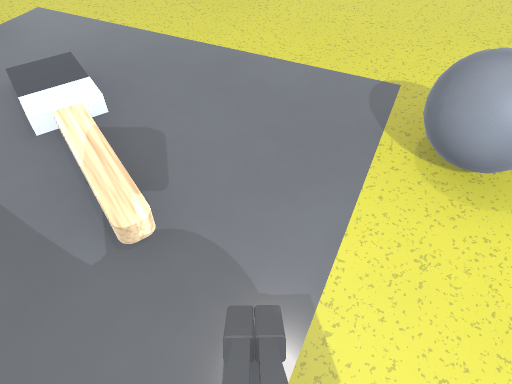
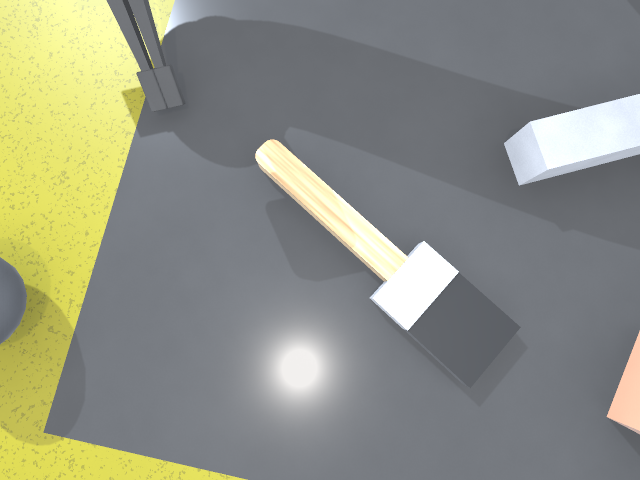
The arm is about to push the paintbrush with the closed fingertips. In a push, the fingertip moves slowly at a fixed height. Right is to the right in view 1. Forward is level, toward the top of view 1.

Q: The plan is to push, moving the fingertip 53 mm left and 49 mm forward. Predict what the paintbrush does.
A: It slides along with almost no turn.

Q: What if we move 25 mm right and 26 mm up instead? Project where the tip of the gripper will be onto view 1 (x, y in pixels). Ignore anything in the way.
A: (329, 280)

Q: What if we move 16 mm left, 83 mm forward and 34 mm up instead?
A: (219, 114)
